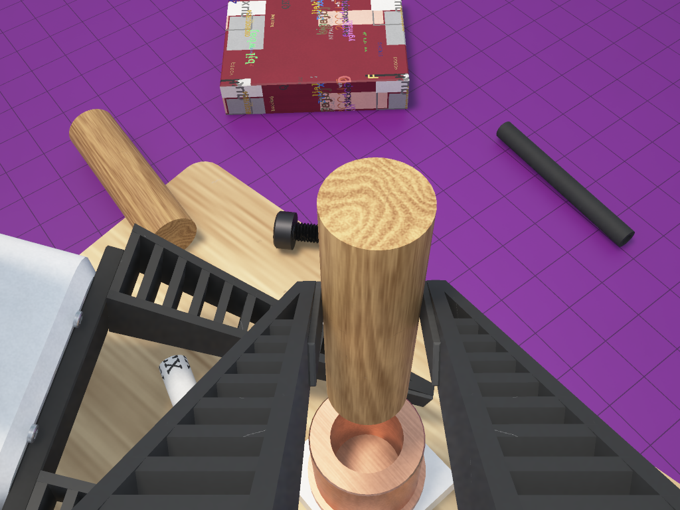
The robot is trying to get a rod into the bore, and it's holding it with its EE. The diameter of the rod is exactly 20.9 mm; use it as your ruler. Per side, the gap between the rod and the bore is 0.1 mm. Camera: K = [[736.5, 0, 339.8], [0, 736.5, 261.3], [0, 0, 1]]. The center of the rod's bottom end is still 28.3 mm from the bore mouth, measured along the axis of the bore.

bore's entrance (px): (366, 436)
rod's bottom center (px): (367, 386)
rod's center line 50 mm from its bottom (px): (372, 279)
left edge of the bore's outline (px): (330, 436)
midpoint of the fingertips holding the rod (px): (371, 299)
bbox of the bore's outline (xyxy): [330, 402, 403, 473]
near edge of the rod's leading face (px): (366, 425)
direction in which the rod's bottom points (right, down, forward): [0.01, 0.57, 0.82]
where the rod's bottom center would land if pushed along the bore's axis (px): (366, 426)
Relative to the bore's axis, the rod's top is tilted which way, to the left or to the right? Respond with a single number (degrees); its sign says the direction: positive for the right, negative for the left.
1
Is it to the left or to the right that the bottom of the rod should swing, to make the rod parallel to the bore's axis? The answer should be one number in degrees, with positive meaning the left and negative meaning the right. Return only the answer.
-1
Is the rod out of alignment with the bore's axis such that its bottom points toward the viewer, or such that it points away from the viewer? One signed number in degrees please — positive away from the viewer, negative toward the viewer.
-2
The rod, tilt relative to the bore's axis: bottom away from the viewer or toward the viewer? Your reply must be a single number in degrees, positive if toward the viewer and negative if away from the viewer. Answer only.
2
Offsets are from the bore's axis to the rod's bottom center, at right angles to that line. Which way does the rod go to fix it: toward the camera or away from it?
Toward the camera, 3 mm.
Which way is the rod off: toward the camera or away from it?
Away from the camera, 3 mm.
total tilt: 2°
